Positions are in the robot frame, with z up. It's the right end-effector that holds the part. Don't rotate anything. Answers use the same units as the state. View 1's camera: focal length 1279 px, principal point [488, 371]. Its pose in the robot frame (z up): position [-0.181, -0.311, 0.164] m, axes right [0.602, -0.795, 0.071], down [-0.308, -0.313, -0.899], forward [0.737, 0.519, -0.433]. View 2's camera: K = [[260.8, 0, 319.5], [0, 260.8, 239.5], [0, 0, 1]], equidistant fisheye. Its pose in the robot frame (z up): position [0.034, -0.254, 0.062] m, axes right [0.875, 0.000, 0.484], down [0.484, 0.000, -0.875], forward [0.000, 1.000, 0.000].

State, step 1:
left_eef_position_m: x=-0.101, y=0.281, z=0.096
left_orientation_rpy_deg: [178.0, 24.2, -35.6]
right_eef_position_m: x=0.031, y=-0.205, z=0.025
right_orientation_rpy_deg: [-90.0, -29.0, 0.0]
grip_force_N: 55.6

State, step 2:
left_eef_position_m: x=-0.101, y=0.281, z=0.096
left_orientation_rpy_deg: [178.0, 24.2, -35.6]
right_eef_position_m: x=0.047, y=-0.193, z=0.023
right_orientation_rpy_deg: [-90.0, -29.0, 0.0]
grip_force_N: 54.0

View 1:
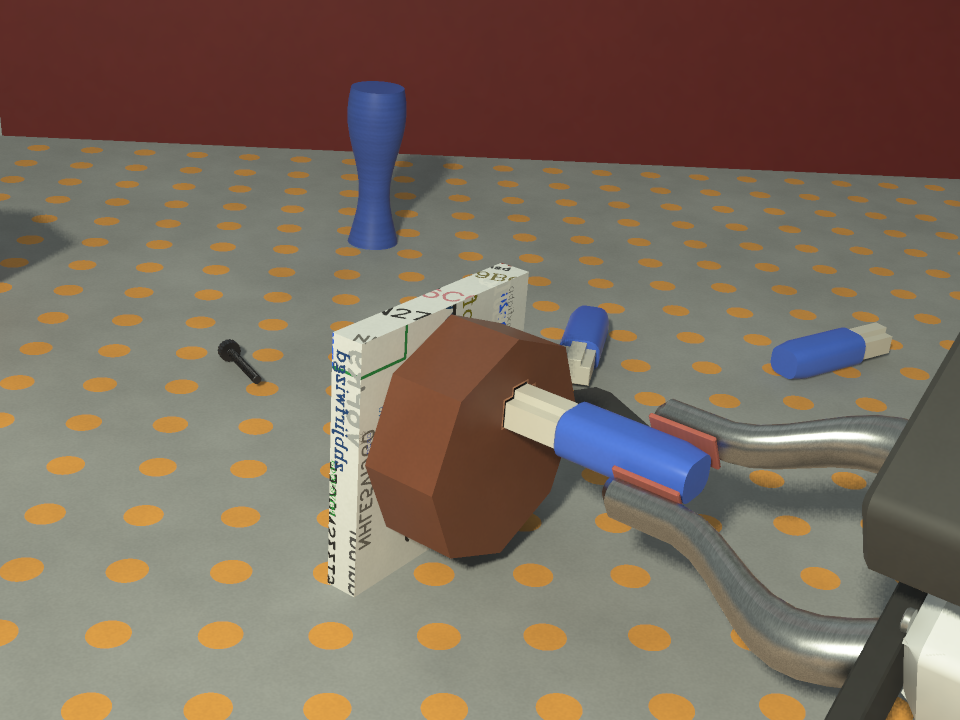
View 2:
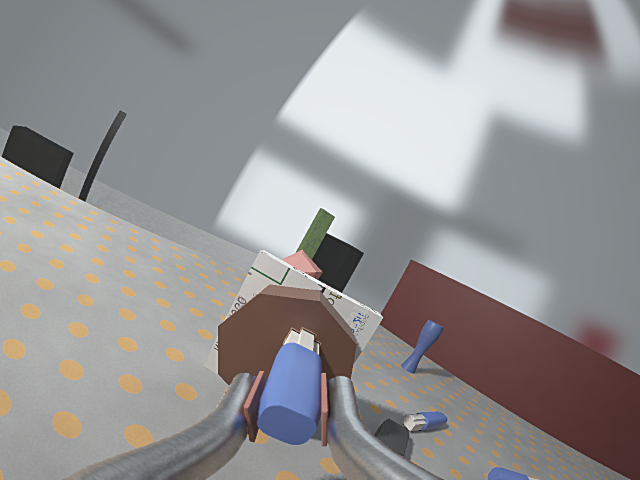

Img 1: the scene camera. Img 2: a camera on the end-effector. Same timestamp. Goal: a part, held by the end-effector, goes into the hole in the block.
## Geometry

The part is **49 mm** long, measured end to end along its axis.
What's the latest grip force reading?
54.0 N
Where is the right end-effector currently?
x=0.047, y=-0.193, z=0.023
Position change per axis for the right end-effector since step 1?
x=0.016, y=0.012, z=-0.002
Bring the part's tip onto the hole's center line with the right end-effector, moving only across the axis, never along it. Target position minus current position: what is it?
x=0.000, y=0.000, z=0.000
